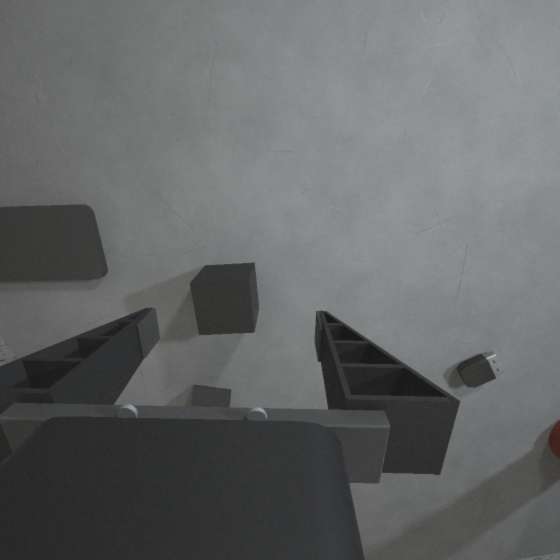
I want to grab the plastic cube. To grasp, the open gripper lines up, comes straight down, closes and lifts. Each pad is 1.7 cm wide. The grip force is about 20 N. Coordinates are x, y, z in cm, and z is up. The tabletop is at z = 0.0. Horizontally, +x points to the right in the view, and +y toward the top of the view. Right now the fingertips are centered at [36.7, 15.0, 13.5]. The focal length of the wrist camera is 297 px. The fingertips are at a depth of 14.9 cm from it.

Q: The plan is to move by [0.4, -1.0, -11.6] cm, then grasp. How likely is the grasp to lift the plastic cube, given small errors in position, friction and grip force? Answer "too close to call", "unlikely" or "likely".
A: unlikely

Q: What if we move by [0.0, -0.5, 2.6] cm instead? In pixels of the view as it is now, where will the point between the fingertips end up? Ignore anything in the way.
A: [227, 364]

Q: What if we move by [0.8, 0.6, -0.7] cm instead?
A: [254, 308]

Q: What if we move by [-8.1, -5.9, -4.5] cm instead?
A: [137, 366]

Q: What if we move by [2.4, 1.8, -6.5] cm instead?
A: [285, 255]
